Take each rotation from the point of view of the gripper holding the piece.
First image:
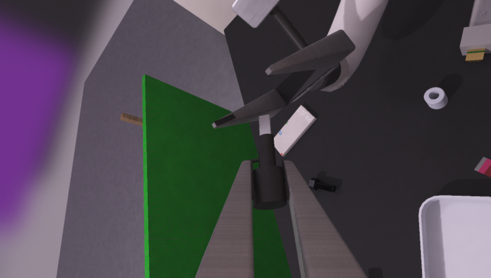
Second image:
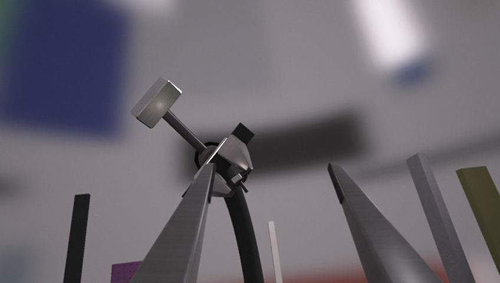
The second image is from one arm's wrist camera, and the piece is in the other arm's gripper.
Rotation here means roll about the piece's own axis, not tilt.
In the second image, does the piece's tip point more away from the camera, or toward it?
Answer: Toward
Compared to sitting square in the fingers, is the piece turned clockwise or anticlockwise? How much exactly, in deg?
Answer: Anticlockwise, 16°
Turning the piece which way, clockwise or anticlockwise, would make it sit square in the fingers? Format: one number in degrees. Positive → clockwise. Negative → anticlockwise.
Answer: 16
